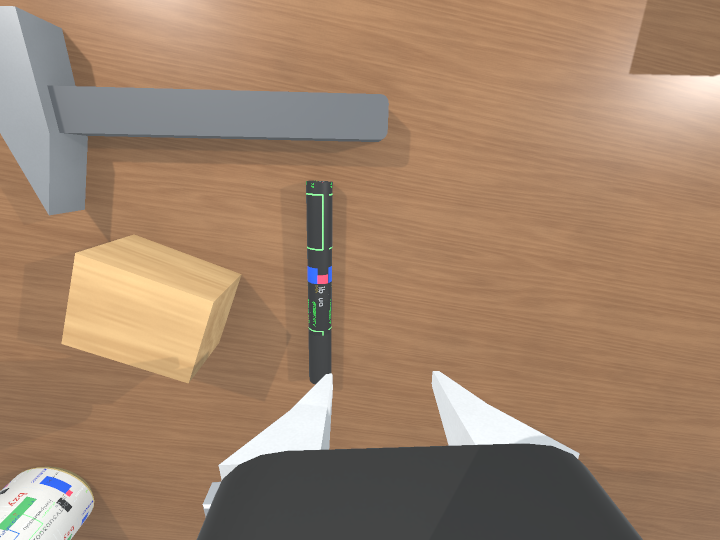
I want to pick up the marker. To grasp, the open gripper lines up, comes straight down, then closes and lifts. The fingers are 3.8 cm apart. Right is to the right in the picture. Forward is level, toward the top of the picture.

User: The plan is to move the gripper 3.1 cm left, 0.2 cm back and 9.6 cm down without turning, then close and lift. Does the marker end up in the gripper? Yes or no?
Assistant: Yes

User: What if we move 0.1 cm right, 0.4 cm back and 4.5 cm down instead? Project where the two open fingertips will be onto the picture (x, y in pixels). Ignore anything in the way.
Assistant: (340, 330) and (413, 328)

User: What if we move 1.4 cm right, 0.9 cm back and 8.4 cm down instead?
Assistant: (362, 307) and (421, 305)

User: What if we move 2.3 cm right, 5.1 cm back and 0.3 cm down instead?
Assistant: (388, 471) and (473, 468)

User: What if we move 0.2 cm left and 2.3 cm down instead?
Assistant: (330, 347) and (415, 344)
